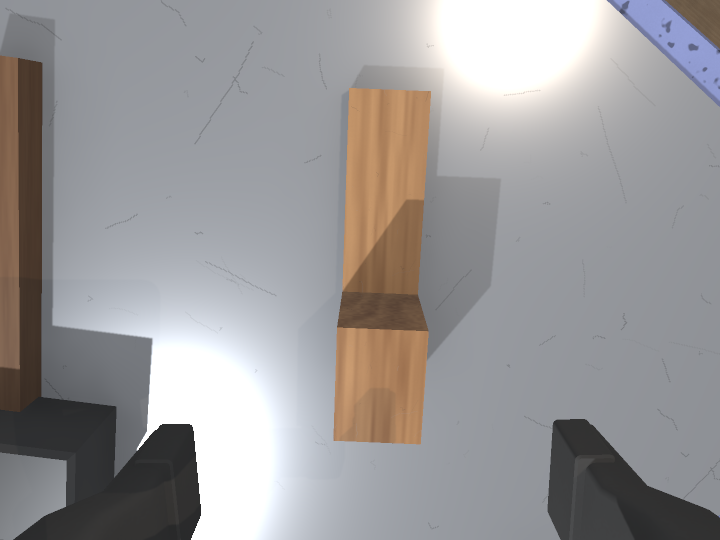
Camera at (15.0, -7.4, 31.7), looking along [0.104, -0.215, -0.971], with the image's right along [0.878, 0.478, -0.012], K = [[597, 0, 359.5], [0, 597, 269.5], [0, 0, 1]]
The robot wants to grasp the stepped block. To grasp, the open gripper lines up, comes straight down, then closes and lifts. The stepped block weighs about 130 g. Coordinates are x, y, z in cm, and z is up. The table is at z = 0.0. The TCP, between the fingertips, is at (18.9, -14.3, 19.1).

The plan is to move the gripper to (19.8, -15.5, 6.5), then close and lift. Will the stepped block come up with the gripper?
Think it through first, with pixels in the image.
Open fingertips: (283, 340) and (468, 337)
Their height above the table: 6.5 cm
Way in: clear.
The fingers overlap it by 0.5 cm from their tips.
Width at the pads: 4.0 cm
Once gripped, the pads press on it head-on.
Weight: about 130 g
Center of mass: (380, 314), 0.0 cm horizontally from the middle of where it's gripped
The pads can hold that.
Answer: Yes
